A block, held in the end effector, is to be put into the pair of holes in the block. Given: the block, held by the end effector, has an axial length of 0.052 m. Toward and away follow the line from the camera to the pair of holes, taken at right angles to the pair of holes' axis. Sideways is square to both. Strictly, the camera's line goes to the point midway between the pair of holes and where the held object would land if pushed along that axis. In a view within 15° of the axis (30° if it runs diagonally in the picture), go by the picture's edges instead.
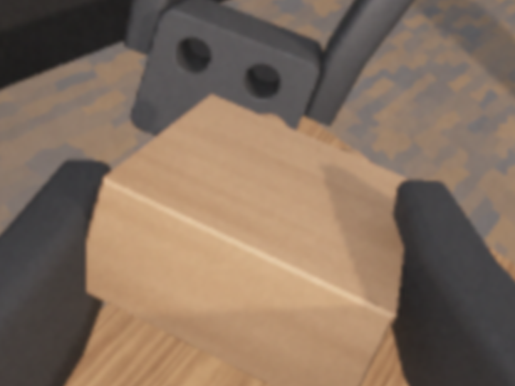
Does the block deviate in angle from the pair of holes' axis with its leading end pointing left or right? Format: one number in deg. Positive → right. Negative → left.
8
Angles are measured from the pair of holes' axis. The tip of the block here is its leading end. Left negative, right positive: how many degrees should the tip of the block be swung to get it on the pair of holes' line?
-8°
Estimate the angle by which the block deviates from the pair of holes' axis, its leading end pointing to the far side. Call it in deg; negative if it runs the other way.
1
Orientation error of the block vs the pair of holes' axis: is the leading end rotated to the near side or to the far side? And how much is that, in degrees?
1 deg to the far side
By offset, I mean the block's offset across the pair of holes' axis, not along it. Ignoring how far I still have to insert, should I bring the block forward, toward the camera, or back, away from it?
I should bring it forward.
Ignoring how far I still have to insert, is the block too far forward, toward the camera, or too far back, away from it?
It's too far back.
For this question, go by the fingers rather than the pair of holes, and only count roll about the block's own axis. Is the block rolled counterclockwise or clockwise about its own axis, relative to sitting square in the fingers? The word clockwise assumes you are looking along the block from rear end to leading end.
clockwise
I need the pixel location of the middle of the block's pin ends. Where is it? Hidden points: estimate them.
(308, 149)
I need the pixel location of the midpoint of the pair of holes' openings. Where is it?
(226, 69)
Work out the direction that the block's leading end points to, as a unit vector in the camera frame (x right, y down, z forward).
[0.27, -0.22, 0.94]
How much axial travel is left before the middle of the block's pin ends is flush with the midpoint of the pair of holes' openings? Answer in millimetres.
21.1 mm
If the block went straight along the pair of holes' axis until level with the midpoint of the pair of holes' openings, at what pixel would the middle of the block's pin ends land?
(314, 110)
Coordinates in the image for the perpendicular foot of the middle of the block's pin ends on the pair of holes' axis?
(205, 100)
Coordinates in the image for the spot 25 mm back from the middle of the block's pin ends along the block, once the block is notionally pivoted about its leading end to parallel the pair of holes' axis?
(296, 214)
